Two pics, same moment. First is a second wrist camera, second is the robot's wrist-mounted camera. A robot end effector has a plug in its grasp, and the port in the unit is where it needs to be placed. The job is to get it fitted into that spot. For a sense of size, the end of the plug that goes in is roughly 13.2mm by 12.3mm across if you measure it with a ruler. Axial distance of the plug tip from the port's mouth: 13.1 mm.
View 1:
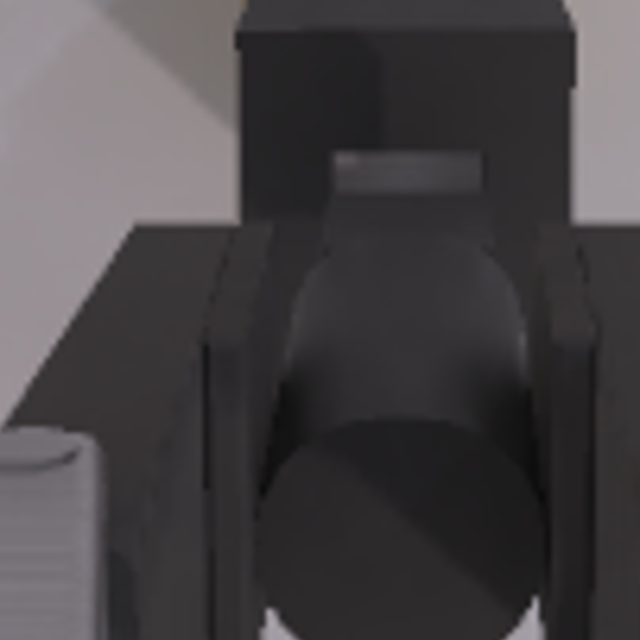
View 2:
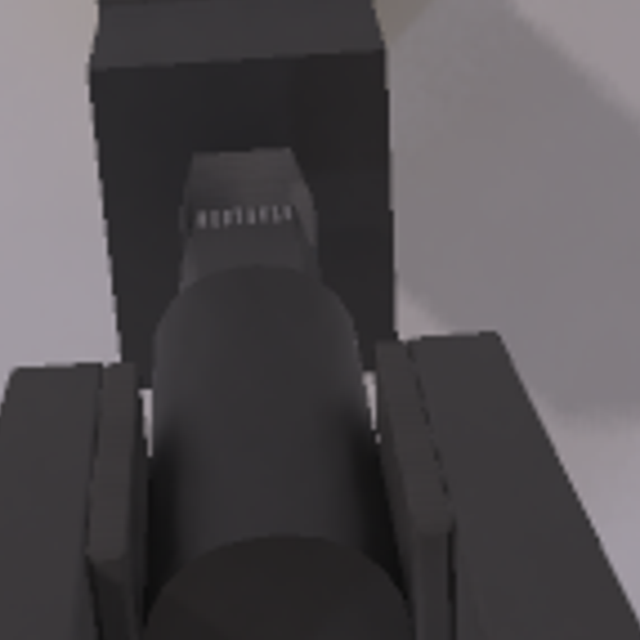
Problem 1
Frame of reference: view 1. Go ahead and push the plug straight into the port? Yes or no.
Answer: Yes. It's lined up and straight, so push it straight in.

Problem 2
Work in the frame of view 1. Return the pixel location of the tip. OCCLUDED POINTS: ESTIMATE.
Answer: (409, 273)

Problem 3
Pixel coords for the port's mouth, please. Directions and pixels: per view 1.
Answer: (408, 233)

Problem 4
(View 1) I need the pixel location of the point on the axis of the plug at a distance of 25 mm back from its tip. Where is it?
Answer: (406, 371)

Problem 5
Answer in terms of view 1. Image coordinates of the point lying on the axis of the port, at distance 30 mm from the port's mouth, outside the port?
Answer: (411, 339)

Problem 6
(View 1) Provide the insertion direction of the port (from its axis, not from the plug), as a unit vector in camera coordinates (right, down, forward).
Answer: [-0.02, -0.22, 0.98]

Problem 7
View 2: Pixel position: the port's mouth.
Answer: (247, 220)

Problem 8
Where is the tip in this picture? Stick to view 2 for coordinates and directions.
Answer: (249, 275)

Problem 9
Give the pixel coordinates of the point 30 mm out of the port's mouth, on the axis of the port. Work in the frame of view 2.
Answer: (252, 355)

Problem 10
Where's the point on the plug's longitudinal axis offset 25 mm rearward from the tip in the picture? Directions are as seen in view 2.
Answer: (259, 402)

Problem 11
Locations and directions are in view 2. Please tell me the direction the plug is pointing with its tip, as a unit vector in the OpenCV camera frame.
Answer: [-0.06, -0.45, 0.89]

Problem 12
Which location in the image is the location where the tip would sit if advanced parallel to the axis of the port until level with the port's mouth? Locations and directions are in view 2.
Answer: (247, 222)

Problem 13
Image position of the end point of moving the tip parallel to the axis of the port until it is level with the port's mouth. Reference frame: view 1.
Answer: (408, 231)
